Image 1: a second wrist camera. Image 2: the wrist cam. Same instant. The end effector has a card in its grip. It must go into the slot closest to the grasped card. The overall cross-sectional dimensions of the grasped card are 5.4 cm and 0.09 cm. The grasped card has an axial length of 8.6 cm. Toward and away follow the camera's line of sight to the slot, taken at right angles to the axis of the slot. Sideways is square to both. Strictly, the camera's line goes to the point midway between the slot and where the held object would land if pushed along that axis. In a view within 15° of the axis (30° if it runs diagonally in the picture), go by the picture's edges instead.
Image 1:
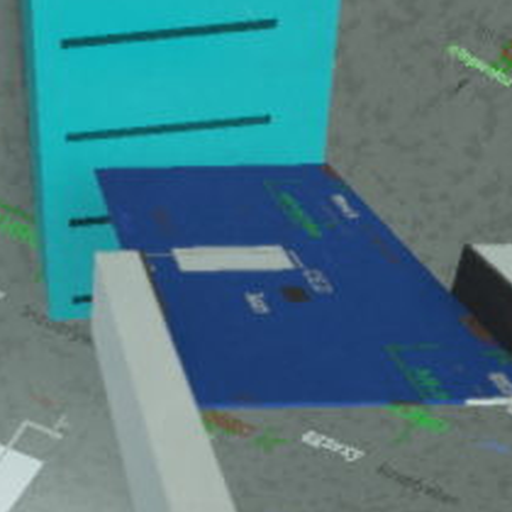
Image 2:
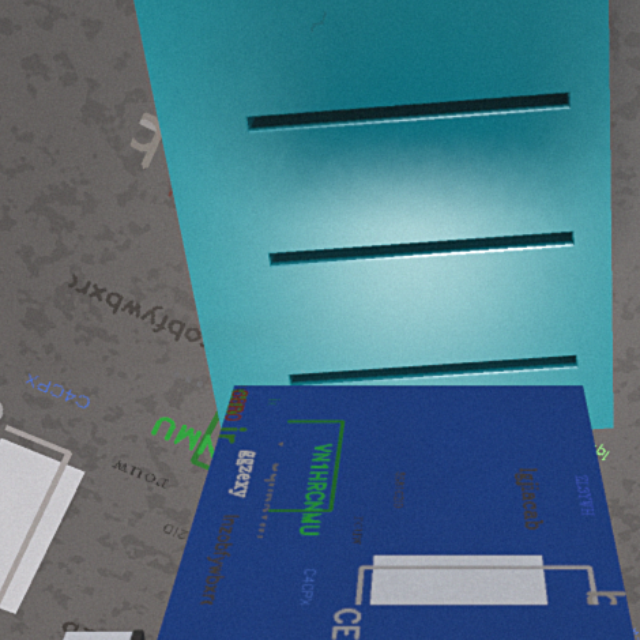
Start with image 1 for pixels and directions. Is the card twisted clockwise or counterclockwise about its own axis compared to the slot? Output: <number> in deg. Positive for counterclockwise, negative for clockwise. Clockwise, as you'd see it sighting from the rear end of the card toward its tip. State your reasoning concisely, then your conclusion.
Across its tip, its midline runs from (99, 169) to (321, 164)
Matched to the slot, that would run from (99, 177) to (322, 156)
So it's rolled about 5° clockwise
Answer: -5
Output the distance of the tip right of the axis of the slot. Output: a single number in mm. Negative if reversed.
+4.1
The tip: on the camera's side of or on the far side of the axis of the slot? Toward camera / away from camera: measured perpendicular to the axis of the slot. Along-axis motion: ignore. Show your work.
Image 1: tip at (210, 167), slot at (167, 128)
Image 2: tip at (408, 387), slot at (420, 249)
Let g be the gap along the axis, d the offset away from image 1's camera, and s the offset to the right in image 1
s ≈ 4.1 mm
In image 1 it looks 12.6 mm out along the axis: 0.42 g + 0.91 d - 0.02 s = 12.6
In image 2 it looks 21.4 mm out along the axis: 0.44 g - 0.73 d + 0.53 s = 21.4
Solving: g = 37.8 mm, d = -3.5 mm
Answer: Camera's side
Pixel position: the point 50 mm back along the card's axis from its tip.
(281, 277)
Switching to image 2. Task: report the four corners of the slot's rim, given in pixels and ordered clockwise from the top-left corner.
(269, 253), (572, 232), (573, 244), (271, 266)
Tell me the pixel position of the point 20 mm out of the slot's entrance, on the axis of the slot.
(419, 301)
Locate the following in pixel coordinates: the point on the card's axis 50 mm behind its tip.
(397, 622)
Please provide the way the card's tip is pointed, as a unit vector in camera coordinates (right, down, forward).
[0.00, -0.46, 0.89]
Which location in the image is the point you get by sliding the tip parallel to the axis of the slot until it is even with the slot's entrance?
(413, 275)
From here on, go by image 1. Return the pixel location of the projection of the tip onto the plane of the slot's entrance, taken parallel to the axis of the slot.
(174, 110)
